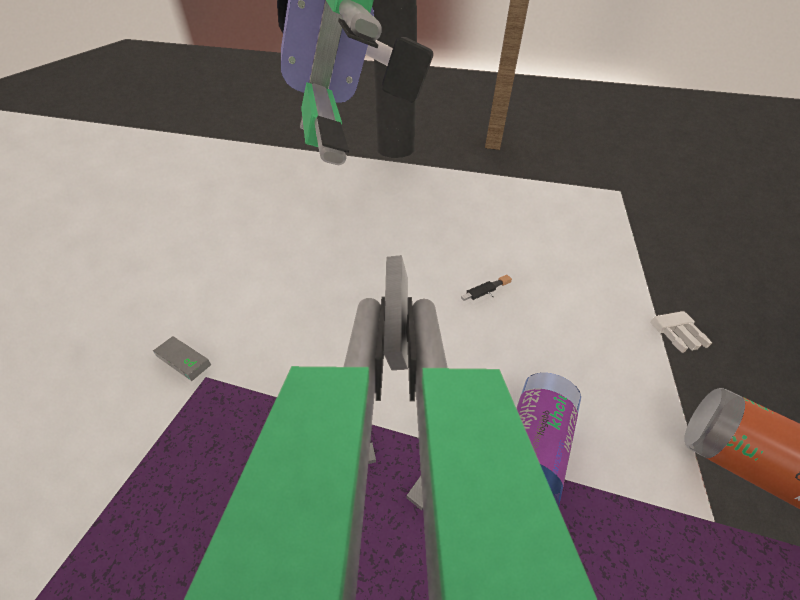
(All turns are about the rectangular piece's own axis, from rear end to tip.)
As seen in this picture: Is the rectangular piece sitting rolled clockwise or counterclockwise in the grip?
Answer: Counterclockwise

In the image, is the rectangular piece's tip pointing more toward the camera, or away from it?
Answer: Away
